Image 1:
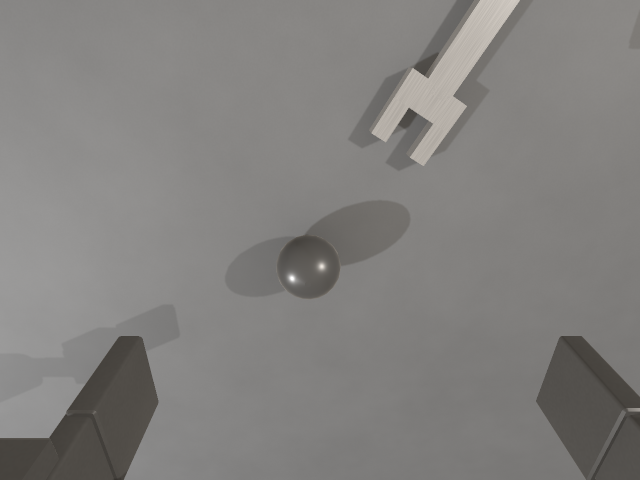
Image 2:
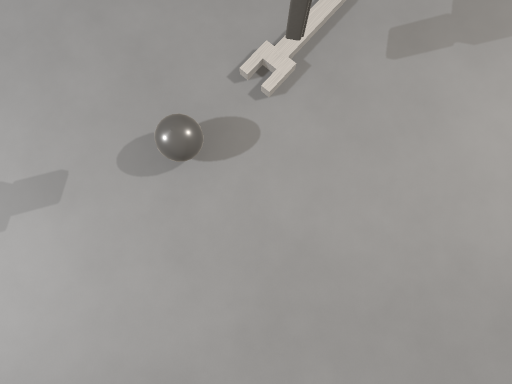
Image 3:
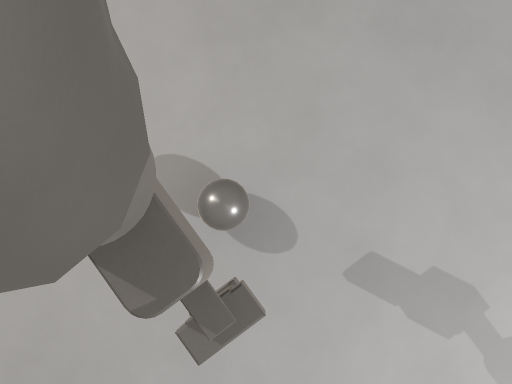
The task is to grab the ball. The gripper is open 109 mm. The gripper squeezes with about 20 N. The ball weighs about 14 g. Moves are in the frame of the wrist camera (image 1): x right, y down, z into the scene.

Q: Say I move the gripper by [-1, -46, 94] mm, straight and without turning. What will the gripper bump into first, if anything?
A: Nothing

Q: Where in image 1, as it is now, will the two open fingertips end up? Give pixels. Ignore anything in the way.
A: [230, 220] and [436, 221]

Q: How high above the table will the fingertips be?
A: 17 mm
